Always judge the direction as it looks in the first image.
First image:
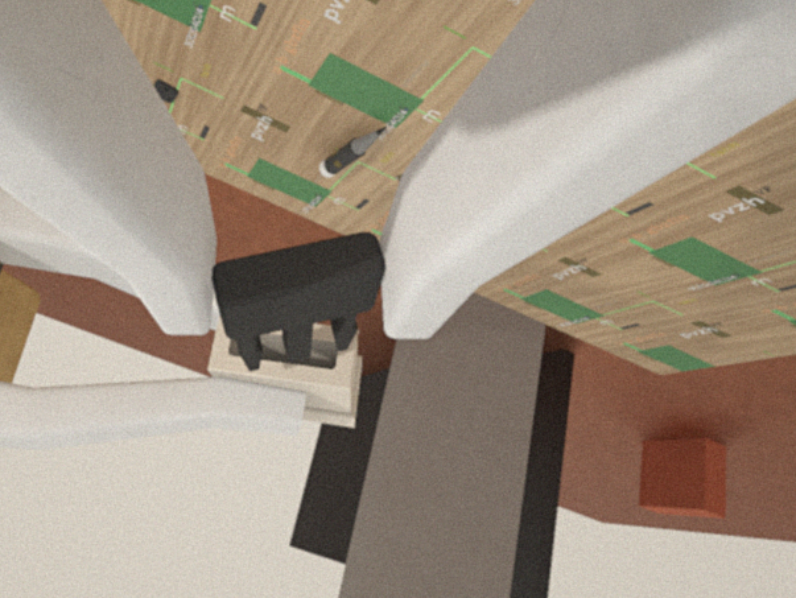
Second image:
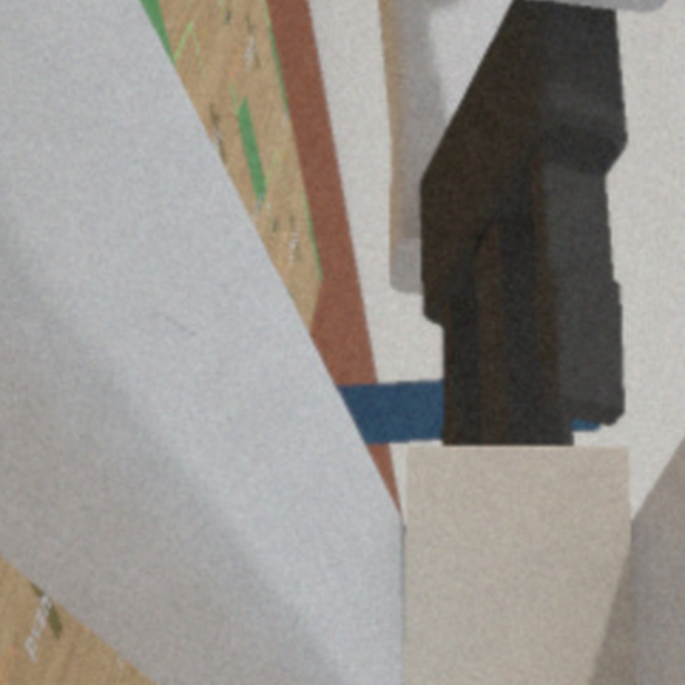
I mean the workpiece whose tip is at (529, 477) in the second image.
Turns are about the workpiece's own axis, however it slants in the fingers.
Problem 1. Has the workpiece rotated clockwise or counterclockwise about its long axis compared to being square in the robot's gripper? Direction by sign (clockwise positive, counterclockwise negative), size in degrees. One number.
-14
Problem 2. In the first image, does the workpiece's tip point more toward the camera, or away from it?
away
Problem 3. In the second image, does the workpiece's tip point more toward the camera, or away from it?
toward
